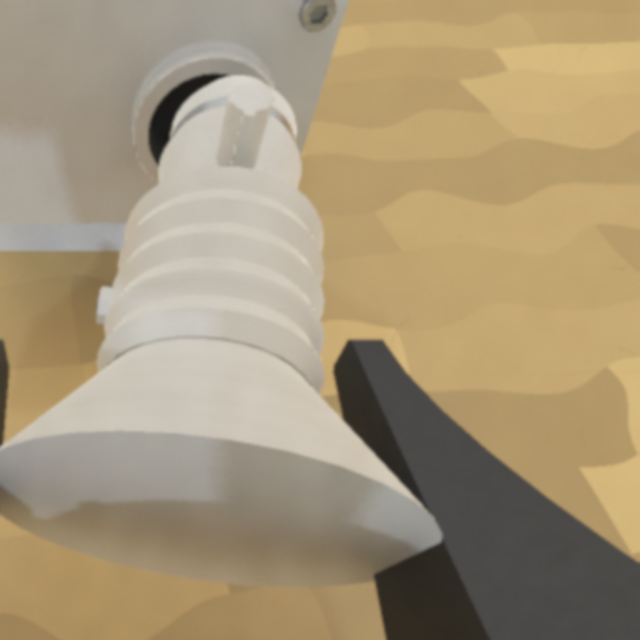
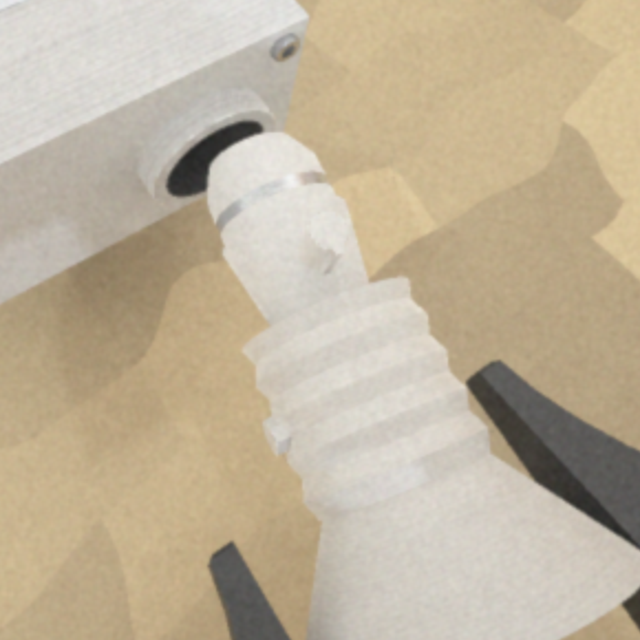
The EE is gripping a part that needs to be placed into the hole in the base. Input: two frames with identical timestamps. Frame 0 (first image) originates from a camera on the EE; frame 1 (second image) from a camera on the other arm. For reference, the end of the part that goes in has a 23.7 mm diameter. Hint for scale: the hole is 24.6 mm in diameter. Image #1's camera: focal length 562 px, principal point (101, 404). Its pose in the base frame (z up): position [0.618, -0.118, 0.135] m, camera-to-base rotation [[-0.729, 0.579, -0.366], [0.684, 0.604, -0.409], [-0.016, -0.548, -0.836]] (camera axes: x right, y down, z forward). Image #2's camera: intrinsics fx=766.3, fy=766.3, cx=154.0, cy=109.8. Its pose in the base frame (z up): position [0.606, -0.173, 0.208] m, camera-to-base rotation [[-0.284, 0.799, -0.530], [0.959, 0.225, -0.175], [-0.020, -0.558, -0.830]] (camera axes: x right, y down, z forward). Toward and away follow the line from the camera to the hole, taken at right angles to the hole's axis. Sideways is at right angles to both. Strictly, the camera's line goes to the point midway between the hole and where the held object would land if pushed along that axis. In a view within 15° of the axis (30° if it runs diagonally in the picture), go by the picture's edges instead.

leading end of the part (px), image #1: (234, 119)
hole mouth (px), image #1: (205, 132)
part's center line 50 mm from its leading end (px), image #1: (212, 319)
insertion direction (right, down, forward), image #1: [0.01, -0.84, 0.55]
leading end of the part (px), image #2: (249, 155)
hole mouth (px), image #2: (215, 160)
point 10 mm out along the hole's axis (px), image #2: (241, 196)
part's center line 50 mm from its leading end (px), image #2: (363, 399)
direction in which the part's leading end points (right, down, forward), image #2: [-0.34, -0.82, 0.46]
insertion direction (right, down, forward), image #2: [-0.50, -0.72, 0.49]
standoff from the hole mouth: 5.5 mm
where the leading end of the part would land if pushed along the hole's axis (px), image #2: (235, 136)
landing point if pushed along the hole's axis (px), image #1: (230, 104)

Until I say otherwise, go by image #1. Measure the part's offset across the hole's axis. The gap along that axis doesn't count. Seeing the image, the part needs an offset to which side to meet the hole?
The left

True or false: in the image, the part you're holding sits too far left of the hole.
False

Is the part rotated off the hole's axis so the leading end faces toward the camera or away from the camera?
toward

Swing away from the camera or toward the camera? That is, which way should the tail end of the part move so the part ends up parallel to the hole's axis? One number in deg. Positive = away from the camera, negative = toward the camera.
-2

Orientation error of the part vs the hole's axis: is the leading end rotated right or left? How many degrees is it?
right, 11 degrees

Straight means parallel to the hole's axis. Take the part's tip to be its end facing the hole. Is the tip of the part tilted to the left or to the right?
The tip is tilted to the right.

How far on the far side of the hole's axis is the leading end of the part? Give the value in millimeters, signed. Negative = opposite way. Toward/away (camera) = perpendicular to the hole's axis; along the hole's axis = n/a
-4.4

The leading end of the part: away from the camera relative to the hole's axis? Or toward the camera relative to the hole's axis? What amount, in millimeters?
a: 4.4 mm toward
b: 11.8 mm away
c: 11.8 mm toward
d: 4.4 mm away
a
